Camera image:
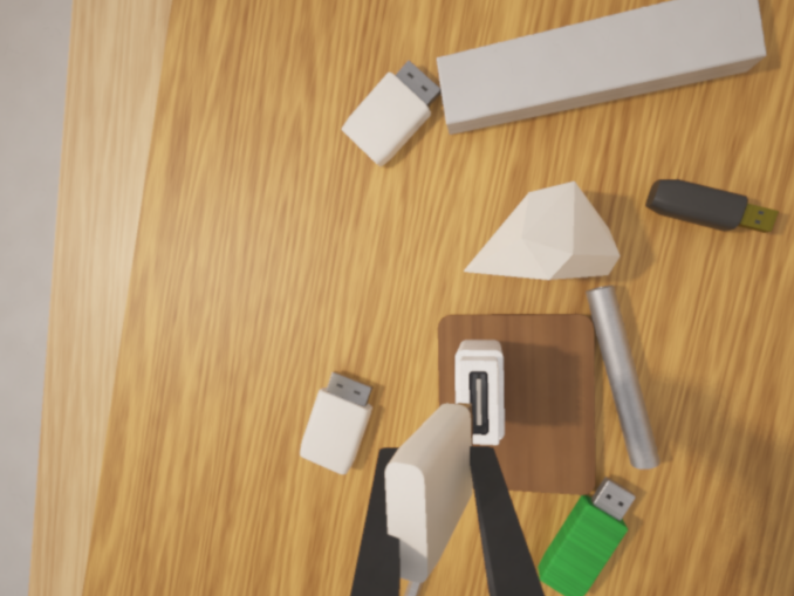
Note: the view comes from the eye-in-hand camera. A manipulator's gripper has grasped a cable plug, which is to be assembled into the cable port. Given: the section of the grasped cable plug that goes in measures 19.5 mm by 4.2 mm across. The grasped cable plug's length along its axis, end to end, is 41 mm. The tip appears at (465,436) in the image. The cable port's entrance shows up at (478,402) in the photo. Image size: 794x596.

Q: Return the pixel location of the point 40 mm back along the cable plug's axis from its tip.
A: (408,519)
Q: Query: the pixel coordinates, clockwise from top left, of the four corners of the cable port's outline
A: (471,373), (485,373), (485,432), (472,431)
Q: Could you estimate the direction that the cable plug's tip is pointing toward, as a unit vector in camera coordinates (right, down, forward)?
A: [0.39, -0.10, 0.92]
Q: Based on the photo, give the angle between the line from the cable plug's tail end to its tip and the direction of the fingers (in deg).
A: 28°
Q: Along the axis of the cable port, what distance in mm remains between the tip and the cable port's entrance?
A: 27 mm
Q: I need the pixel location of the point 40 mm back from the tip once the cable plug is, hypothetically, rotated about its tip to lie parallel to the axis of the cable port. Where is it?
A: (454,511)
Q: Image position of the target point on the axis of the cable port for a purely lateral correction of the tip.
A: (476,429)
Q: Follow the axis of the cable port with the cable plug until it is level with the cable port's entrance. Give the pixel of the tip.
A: (470,408)
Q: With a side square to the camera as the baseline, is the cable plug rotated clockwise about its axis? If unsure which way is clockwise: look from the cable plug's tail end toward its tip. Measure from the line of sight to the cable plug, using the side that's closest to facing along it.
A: no
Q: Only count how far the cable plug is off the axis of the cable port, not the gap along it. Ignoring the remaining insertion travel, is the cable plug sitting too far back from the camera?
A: Yes.
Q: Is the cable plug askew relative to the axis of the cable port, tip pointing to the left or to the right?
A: right
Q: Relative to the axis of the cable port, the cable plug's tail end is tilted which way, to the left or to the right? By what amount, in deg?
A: left, 12°
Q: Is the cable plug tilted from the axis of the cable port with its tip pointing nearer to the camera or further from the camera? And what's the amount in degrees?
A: nearer, 6°
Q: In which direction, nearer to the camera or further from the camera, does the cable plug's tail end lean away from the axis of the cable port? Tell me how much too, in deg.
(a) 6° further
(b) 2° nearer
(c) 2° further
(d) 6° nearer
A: a
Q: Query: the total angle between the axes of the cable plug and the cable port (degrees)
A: 14°
